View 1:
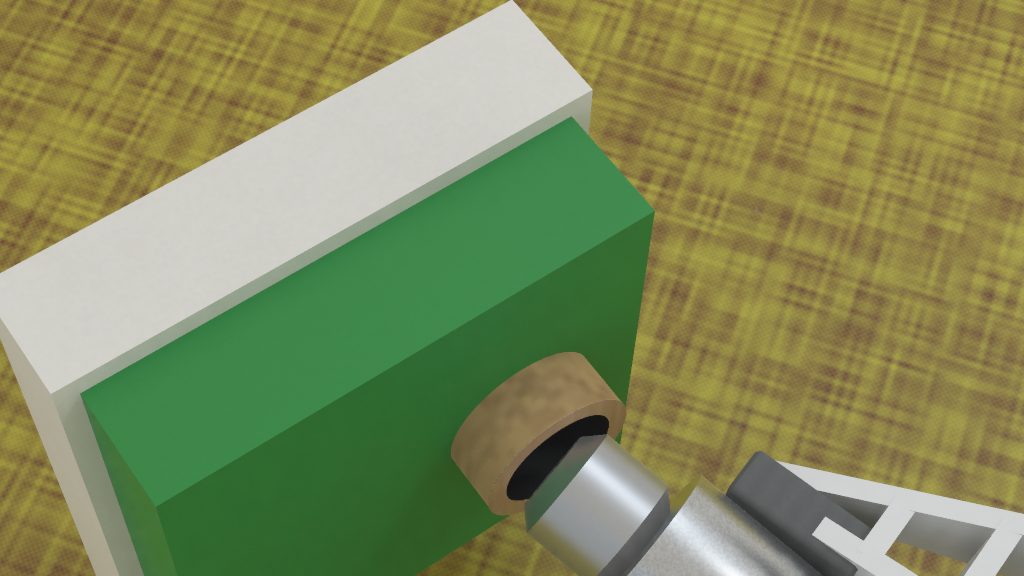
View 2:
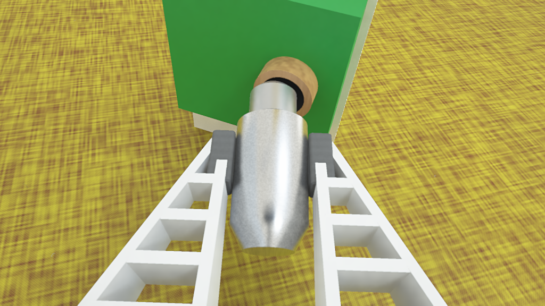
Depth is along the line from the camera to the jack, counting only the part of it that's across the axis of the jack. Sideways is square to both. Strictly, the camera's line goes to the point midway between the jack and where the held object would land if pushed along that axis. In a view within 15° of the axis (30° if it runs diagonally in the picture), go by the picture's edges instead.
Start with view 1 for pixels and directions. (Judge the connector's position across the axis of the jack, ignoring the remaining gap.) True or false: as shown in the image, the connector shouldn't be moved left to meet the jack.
True
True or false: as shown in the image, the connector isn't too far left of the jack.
False
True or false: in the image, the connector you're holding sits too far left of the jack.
True
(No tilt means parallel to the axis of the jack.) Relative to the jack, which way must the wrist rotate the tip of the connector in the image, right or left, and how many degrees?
Right, 12.0 degrees
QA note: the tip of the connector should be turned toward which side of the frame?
Right
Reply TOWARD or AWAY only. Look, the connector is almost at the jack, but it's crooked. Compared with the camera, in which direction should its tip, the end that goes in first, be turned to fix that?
AWAY
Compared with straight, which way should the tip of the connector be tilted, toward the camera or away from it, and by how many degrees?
Away from the camera, 20.9°
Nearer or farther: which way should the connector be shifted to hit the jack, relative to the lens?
Farther
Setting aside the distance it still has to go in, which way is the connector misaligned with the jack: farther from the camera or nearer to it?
Nearer
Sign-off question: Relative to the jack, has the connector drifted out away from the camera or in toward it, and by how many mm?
In toward the camera, 3.9 mm
